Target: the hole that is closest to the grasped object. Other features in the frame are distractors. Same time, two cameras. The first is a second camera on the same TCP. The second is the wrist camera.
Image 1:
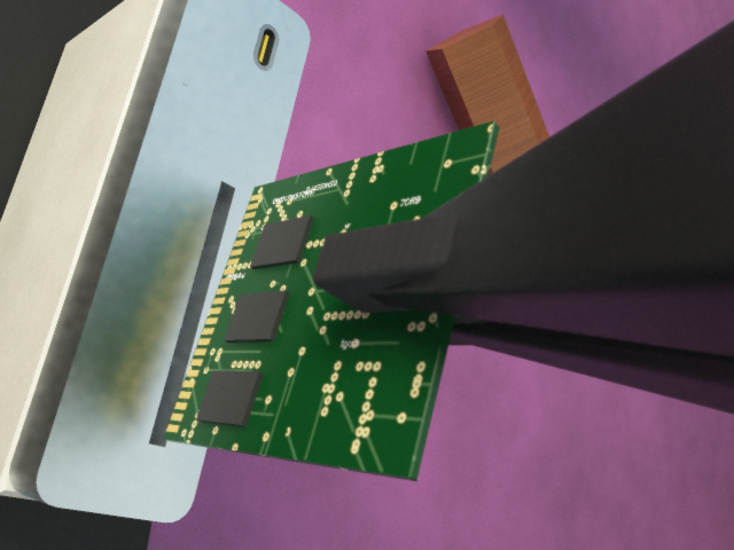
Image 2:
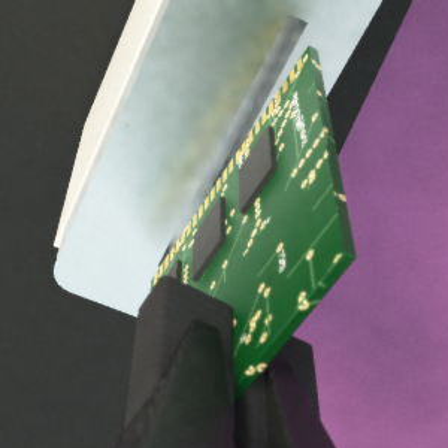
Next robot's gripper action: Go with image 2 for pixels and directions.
Twist the grasped object 6 degrees anticlockwise, as seen from its tail end. Then guide it straight in.
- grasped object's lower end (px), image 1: (214, 306)
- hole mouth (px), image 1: (194, 307)
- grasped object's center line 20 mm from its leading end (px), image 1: (280, 300)
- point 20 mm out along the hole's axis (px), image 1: (256, 302)
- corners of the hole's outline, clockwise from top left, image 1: (221, 180), (235, 188), (165, 447), (148, 443)
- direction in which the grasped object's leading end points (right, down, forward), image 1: [-0.70, 0.08, 0.71]
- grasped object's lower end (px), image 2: (227, 174)
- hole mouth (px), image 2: (225, 155)
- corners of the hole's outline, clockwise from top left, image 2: (288, 13), (308, 22), (174, 272), (157, 266)
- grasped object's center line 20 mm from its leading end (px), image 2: (227, 238)
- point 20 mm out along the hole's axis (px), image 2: (225, 215)
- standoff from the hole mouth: 7 mm
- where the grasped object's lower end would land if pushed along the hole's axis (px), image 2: (227, 156)
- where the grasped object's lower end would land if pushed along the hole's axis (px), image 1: (195, 308)
